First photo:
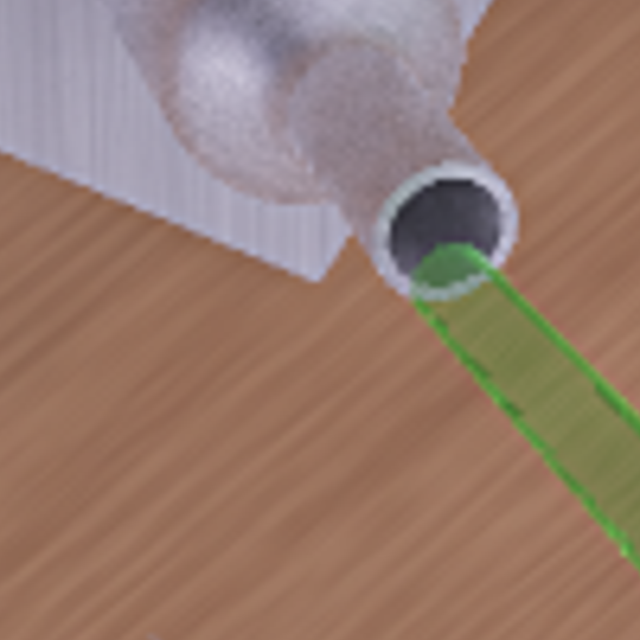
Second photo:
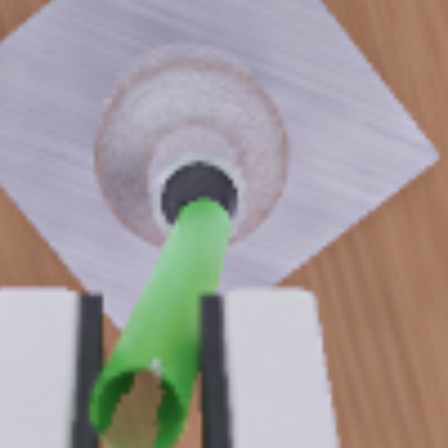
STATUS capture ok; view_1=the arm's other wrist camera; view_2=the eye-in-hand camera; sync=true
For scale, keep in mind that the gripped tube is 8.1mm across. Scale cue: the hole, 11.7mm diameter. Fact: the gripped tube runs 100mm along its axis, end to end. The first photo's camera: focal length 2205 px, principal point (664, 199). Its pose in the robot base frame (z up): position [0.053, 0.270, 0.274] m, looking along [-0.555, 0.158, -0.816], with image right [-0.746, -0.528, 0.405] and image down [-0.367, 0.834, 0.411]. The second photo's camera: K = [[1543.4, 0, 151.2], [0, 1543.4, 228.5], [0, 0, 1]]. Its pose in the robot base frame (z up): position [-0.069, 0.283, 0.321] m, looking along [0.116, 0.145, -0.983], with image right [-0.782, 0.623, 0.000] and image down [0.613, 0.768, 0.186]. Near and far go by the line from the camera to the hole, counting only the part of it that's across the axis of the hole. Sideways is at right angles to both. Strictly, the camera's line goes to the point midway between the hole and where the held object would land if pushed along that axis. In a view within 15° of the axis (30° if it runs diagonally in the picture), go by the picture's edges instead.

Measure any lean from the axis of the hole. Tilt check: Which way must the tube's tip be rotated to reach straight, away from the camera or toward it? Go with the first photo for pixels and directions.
The tip must be rotated 4° toward the camera.
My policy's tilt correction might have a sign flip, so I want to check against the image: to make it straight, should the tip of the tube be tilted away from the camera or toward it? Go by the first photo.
The tip should be tilted toward the camera.
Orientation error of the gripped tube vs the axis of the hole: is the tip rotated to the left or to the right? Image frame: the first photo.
Left
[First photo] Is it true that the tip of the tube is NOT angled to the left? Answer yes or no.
no
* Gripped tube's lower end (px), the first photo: (451, 284)
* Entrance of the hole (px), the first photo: (445, 232)
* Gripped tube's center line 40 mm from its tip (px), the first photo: (618, 467)
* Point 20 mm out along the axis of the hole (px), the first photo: (518, 327)
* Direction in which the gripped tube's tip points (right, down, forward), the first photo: [-0.41, -0.33, 0.85]
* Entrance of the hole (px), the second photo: (199, 200)
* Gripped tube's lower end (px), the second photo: (203, 226)
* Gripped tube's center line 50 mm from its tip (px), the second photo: (180, 293)
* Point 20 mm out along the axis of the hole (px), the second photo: (203, 225)
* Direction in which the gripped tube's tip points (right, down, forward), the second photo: [0.09, -0.15, 0.98]
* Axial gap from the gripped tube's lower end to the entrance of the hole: 8.1 mm
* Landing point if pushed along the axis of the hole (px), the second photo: (202, 217)
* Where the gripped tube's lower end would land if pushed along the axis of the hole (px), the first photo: (423, 247)
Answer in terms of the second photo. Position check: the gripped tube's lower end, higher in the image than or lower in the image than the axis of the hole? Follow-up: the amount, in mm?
Lower, 2.5 mm
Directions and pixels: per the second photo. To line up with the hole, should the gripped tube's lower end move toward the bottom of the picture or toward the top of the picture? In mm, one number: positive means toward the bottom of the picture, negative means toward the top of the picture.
-2.5
